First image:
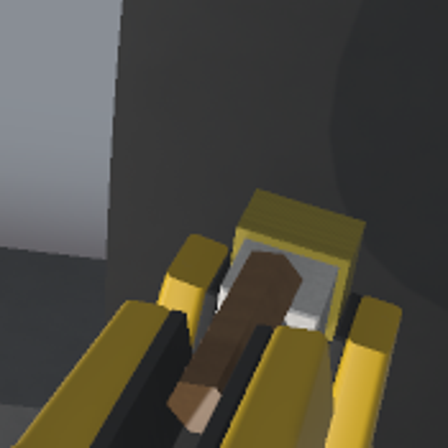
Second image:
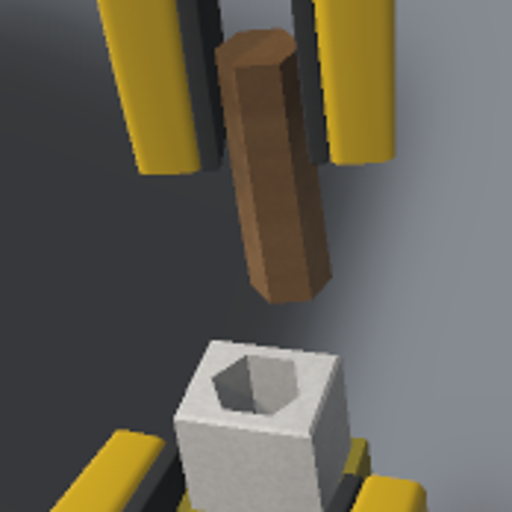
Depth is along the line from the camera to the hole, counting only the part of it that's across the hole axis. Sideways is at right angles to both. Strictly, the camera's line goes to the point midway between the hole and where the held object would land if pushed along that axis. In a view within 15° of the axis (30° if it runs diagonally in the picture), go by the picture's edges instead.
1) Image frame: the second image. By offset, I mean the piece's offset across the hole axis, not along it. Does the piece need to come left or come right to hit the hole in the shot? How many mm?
Left, 4.8 mm
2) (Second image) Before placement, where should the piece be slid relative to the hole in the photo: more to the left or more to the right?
It should be slid more to the left.
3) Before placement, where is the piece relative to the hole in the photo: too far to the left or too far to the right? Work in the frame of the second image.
It's too far to the right.
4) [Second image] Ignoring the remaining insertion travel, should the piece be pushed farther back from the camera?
No.
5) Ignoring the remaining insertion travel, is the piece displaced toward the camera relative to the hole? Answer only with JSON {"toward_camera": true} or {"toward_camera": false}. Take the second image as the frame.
{"toward_camera": false}
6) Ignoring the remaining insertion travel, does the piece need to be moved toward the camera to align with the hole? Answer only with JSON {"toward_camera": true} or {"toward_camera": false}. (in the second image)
{"toward_camera": true}
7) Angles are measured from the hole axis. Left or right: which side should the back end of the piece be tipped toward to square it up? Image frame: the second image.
Right
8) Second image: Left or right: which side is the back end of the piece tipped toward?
Left
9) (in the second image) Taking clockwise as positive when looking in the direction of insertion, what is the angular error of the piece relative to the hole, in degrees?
-15°
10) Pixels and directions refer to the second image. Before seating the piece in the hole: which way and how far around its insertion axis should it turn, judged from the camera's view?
clockwise 15°
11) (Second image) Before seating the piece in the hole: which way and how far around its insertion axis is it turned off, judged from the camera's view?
counterclockwise 15°
